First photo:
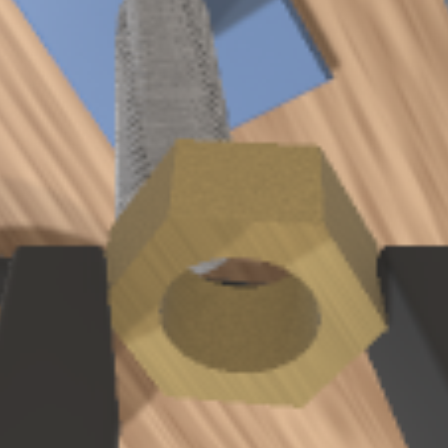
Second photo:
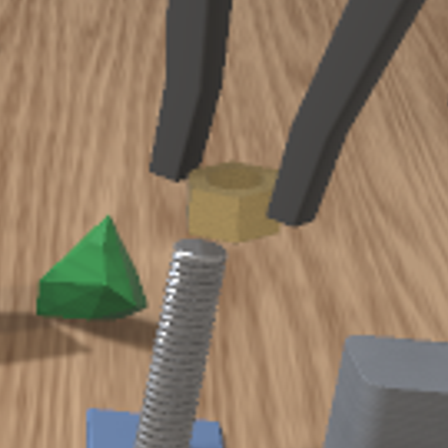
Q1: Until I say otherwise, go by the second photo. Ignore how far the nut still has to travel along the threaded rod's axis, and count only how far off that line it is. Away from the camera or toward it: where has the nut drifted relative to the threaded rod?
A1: Away from it

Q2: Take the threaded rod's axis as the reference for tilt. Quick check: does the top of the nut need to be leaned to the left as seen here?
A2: No.

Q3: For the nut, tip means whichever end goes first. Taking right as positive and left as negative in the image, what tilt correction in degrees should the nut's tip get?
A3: -8°

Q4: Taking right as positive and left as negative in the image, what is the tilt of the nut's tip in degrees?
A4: 8°

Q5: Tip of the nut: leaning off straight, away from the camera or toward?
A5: Away

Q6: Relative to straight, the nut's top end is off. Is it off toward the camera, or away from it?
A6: toward

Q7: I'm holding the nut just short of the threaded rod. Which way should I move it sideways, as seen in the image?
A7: Left.
